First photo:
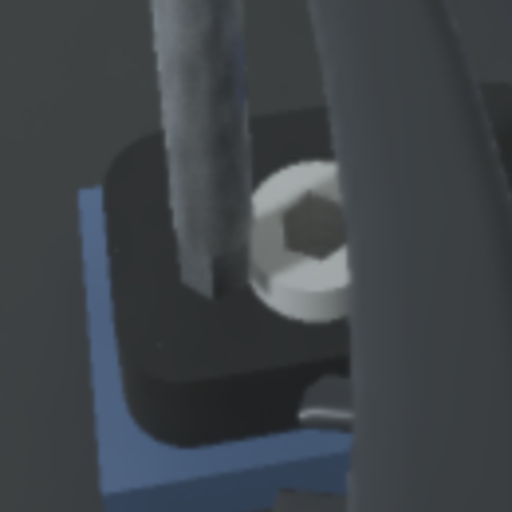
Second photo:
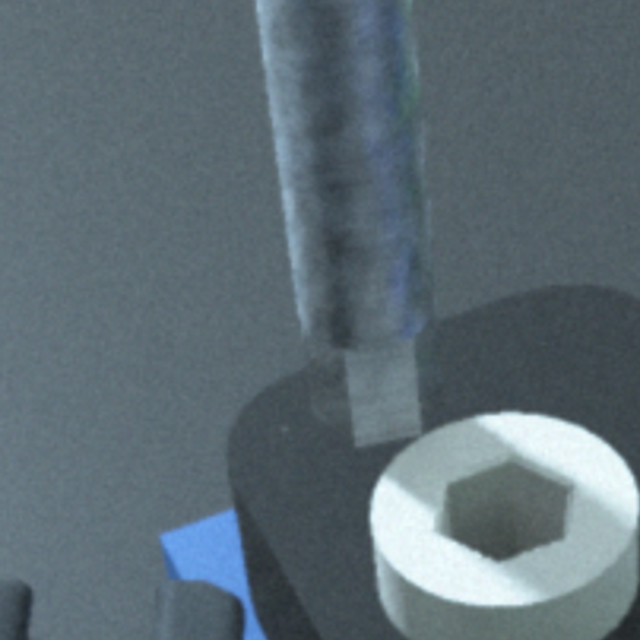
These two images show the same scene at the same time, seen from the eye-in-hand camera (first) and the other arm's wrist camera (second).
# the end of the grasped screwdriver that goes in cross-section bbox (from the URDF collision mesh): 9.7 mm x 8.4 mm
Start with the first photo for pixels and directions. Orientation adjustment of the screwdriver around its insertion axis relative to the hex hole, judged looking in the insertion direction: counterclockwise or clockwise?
counterclockwise
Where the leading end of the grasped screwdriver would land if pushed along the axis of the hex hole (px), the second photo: (378, 409)
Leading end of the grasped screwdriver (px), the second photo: (378, 407)
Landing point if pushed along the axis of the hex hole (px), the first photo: (217, 268)
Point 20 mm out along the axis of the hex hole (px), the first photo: (314, 129)
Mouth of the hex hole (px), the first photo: (316, 224)
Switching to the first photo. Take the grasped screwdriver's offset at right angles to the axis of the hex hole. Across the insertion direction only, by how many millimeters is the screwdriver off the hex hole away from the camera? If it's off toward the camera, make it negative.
-5.2 mm
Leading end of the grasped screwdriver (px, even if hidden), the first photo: (217, 267)
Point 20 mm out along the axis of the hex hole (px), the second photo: (491, 288)
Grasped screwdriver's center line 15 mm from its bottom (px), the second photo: (361, 248)
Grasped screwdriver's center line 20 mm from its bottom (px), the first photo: (210, 172)
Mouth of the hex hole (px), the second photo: (504, 506)
